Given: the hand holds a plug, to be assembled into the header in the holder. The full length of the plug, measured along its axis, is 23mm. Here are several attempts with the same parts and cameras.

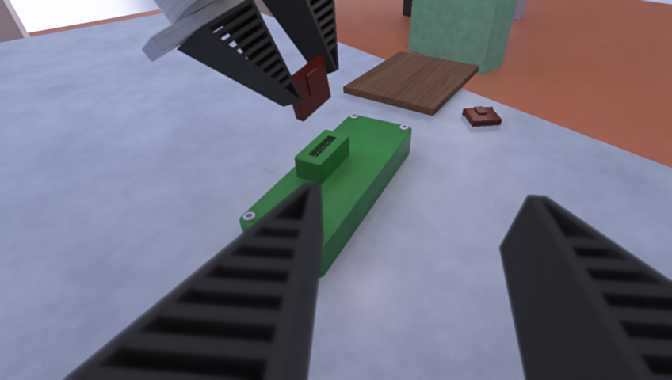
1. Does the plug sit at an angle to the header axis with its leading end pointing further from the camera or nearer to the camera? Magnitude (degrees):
Further, 10 degrees
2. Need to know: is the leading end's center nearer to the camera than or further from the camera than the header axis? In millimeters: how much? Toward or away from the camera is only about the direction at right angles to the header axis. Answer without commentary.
Nearer, 9.2 mm
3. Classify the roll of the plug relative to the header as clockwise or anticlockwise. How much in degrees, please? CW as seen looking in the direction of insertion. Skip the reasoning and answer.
Clockwise, 9 degrees
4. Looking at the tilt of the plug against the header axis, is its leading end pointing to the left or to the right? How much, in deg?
Right, 7 degrees
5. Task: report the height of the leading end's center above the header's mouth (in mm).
30.0 mm

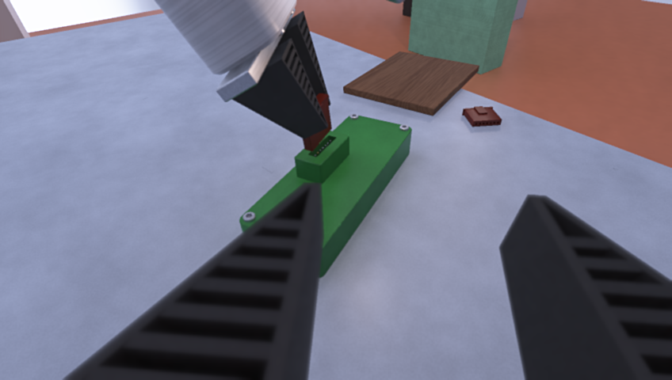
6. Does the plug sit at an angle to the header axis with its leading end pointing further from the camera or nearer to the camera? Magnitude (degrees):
Further, 5 degrees
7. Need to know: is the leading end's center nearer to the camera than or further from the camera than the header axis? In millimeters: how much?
Nearer, 2.9 mm
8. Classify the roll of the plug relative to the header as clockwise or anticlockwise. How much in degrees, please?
Anticlockwise, 1 degree
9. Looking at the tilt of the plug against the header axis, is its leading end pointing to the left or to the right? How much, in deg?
Right, 4 degrees
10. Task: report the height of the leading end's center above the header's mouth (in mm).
6.7 mm

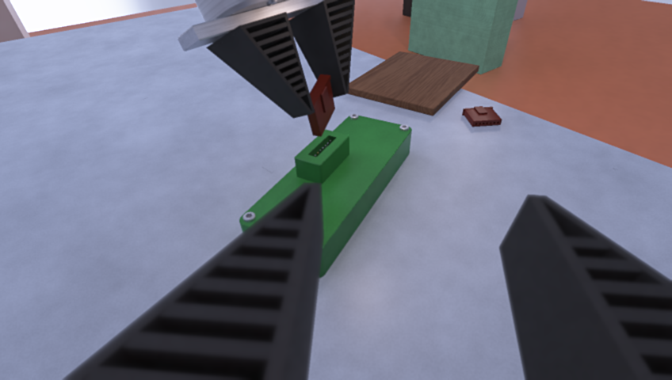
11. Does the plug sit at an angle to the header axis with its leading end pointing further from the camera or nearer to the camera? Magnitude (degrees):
Further, 14 degrees
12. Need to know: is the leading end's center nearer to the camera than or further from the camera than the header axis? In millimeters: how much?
Nearer, 1.5 mm
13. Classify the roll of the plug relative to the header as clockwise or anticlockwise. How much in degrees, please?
Anticlockwise, 8 degrees
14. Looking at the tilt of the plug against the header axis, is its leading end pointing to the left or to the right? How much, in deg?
Right, 7 degrees
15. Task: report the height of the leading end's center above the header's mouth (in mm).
17.0 mm

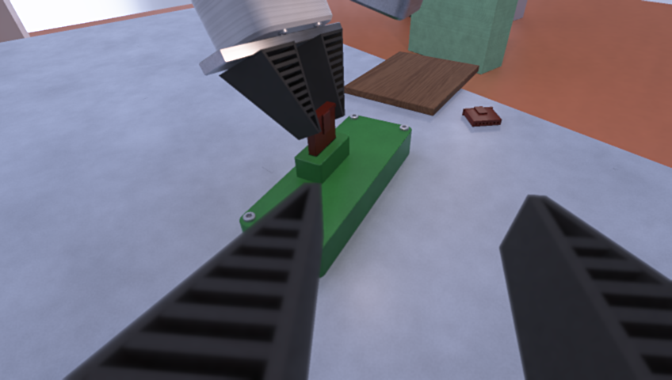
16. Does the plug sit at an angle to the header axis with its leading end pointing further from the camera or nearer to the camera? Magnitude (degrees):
0 degrees
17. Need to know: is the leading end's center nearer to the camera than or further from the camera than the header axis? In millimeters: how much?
0.0 mm
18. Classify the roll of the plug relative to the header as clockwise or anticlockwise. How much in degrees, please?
0 degrees
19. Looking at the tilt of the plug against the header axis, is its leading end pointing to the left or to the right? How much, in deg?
0 degrees
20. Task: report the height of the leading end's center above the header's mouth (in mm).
0.2 mm

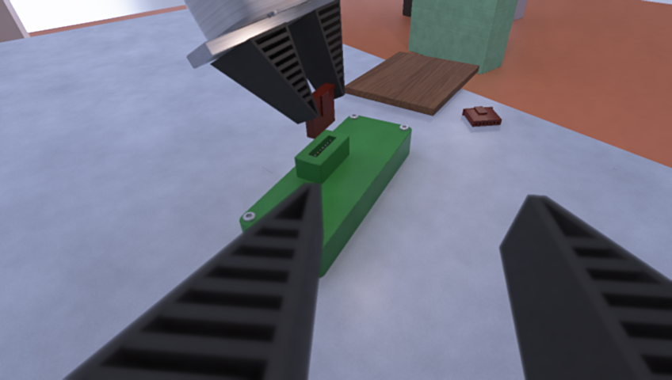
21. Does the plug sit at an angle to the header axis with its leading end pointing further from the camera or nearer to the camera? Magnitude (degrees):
0 degrees
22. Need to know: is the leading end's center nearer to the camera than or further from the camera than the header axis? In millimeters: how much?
0.0 mm
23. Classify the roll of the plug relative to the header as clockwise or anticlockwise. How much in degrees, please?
0 degrees
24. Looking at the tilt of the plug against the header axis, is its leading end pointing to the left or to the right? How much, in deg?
0 degrees
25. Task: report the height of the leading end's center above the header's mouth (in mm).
11.6 mm

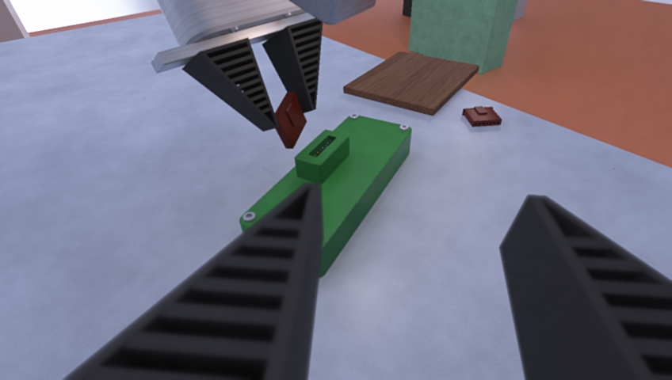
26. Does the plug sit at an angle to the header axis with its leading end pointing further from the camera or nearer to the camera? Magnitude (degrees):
Further, 11 degrees
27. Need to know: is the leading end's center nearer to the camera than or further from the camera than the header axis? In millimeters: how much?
Further, 9.4 mm
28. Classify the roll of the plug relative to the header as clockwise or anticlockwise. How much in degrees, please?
Anticlockwise, 8 degrees
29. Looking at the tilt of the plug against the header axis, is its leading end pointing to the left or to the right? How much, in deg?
Right, 14 degrees
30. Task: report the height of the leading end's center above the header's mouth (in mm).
3.7 mm

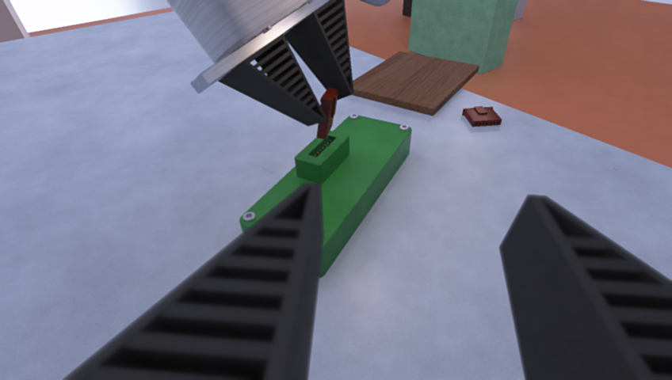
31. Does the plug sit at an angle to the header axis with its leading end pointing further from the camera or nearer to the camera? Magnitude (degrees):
Nearer, 8 degrees
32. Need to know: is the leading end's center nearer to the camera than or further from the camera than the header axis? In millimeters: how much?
Nearer, 1.1 mm
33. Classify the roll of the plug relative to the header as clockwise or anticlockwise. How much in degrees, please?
Anticlockwise, 20 degrees
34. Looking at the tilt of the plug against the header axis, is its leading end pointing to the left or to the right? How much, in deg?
Left, 11 degrees
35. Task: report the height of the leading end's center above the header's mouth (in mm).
10.3 mm

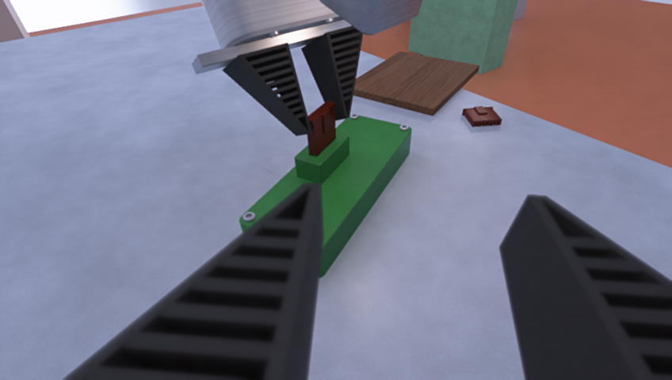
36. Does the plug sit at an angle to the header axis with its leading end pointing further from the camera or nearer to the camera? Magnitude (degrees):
0 degrees
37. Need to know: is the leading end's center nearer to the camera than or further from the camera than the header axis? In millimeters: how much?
Further, 0.1 mm
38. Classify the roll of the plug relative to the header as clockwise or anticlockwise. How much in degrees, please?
0 degrees
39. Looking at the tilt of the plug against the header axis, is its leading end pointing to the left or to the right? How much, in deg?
0 degrees
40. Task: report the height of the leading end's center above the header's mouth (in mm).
0.5 mm
